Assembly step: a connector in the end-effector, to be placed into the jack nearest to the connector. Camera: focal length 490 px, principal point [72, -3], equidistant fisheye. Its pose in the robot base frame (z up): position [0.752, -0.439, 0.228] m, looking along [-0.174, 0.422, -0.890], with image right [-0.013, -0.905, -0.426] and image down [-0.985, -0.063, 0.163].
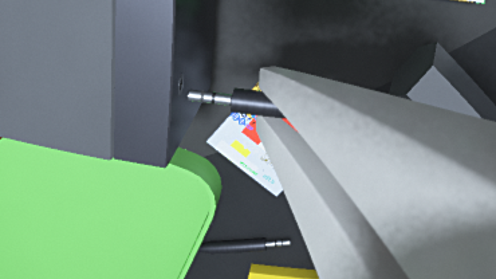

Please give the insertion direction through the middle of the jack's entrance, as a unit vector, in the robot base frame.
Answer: [0.00, 1.00, 0.00]
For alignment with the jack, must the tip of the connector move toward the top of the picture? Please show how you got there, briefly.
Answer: Leading end at [188, 94], jack at [180, 84]
Gap along the axis ≈ 3.5 mm
Pushed straight in, it lands at [176, 93]
Its miss has a component of 9.3 px toward the bottom of the picture
Scale that way ≈ 3.19 px/mm
Offset = 9.3 / 3.19 = 2.9 mm
=> Yes
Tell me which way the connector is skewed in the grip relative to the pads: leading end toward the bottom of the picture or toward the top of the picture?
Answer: Up
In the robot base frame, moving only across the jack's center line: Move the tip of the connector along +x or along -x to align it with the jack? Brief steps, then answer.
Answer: Move toward the bottom of the picture ≈ -2.9 mm, along [-0.93, 0.00, 0.36]
Move to the far side ≈ 4.3 mm, along [-0.36, 0.00, -0.93]
x: -2.9 × -0.93 + 4.3 × -0.36 = 1.1 mm
=> +x
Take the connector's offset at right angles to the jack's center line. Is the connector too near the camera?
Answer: Yes
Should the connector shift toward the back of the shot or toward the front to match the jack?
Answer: Toward the back
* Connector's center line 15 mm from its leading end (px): [236, 100]
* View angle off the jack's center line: 79 degrees
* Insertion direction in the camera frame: [-0.90, -0.06, 0.42]
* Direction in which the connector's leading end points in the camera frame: [-0.91, -0.07, 0.42]
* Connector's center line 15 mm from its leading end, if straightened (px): [236, 100]
